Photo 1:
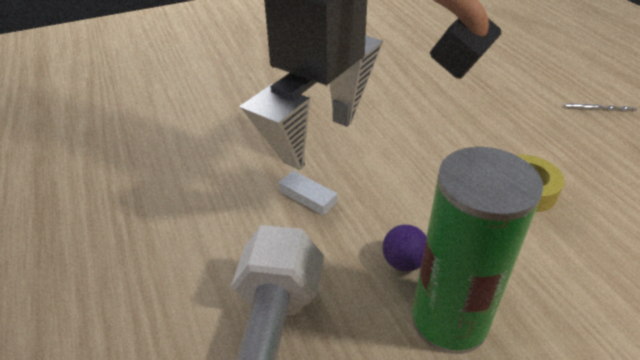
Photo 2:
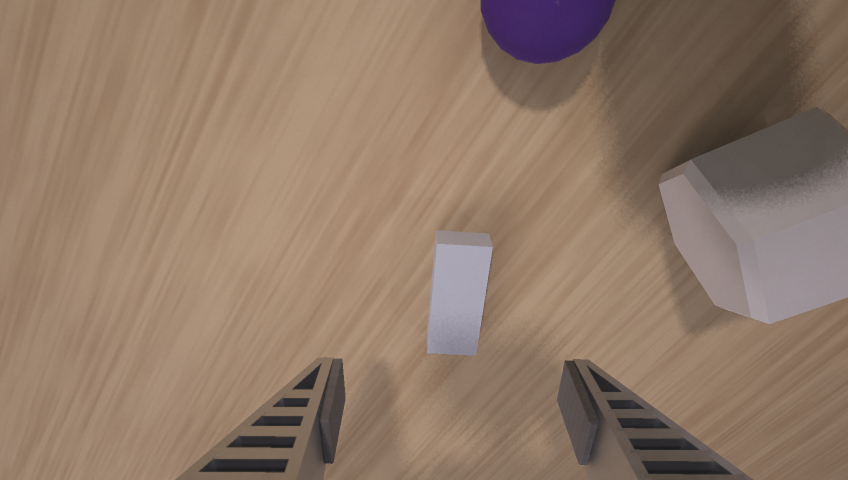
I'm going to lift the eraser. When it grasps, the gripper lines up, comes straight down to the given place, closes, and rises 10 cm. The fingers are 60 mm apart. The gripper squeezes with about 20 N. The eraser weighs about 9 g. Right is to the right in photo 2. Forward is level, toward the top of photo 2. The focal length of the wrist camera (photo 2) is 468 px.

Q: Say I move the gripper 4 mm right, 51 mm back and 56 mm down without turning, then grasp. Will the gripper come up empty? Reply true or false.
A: true

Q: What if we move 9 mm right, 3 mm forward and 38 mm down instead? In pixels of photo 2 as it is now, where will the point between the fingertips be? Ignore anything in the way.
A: [473, 292]

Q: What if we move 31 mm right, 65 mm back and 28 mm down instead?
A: [522, 451]
